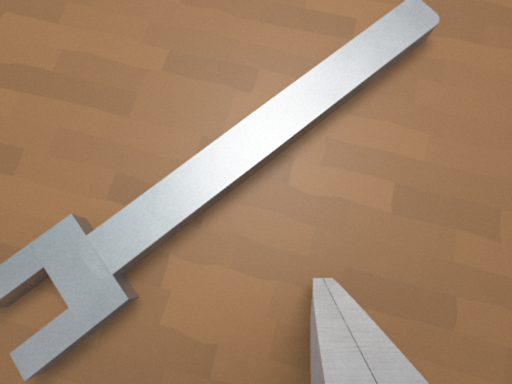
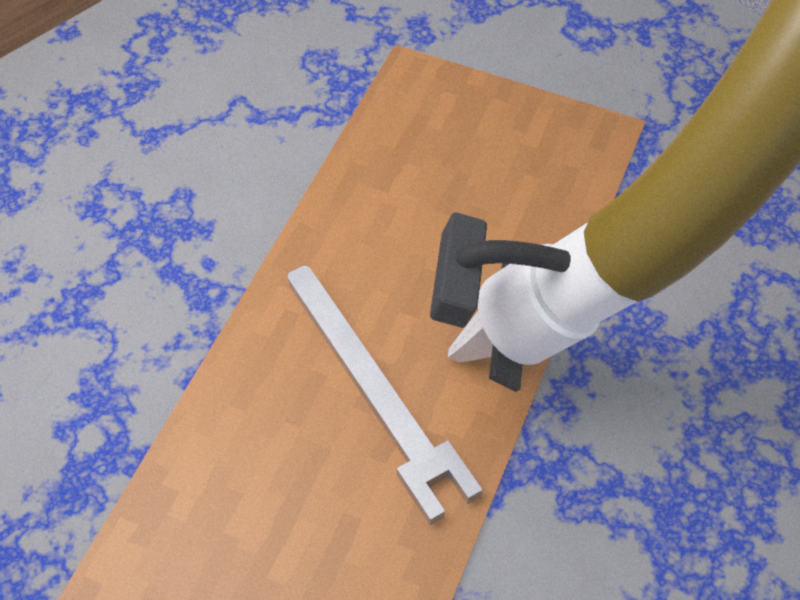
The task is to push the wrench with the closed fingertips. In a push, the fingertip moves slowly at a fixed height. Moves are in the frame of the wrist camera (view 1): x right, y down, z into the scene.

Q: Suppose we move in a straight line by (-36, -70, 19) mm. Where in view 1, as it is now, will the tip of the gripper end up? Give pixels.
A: (229, 114)

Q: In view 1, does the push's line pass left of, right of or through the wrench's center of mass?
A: Right of it

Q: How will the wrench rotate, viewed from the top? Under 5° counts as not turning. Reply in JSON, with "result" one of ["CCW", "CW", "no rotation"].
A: {"result": "CCW"}
